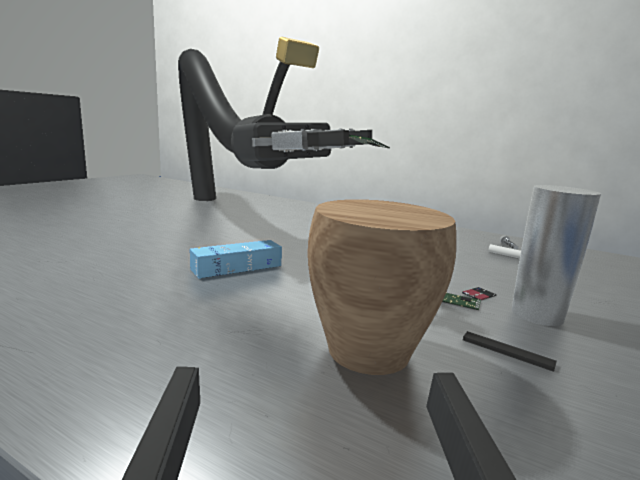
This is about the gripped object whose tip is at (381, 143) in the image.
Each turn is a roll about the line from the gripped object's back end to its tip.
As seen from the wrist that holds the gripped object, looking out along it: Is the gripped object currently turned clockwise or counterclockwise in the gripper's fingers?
counterclockwise
